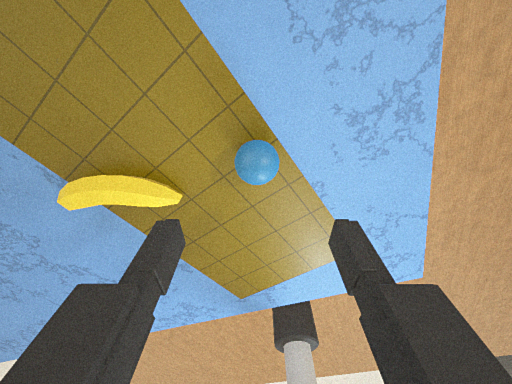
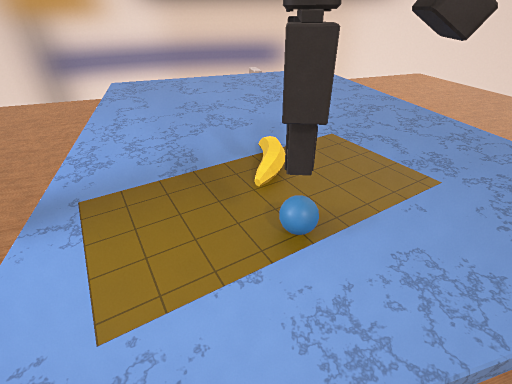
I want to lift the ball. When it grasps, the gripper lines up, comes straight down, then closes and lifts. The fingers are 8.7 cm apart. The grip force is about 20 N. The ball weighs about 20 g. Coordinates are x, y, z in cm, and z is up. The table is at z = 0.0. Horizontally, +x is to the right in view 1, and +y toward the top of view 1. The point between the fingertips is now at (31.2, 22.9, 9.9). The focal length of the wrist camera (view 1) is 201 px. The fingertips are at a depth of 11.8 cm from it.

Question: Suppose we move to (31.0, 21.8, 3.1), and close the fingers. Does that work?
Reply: No

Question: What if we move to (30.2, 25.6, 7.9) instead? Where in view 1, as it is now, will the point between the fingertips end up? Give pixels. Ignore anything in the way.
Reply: (240, 175)

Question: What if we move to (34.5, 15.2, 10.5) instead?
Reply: (300, 309)

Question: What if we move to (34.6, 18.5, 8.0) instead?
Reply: (300, 254)

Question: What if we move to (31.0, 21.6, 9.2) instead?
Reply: (253, 237)

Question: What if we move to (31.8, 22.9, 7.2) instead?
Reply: (265, 204)

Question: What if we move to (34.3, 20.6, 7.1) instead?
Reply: (297, 227)

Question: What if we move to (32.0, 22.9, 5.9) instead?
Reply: (268, 193)

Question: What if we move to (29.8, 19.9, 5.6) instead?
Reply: (240, 220)
